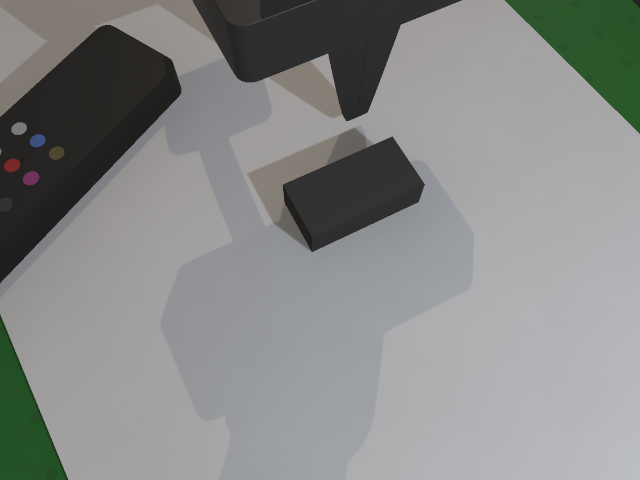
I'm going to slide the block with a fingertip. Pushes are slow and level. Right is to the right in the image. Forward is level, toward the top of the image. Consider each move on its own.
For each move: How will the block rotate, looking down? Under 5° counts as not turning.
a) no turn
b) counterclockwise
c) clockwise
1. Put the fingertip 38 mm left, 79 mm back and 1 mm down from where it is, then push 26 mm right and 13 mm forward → b
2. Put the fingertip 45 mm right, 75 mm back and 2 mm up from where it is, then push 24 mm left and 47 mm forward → b
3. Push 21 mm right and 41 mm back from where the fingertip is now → c
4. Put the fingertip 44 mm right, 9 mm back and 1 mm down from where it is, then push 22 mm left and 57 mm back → c
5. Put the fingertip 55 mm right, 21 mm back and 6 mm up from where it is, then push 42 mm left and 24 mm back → c
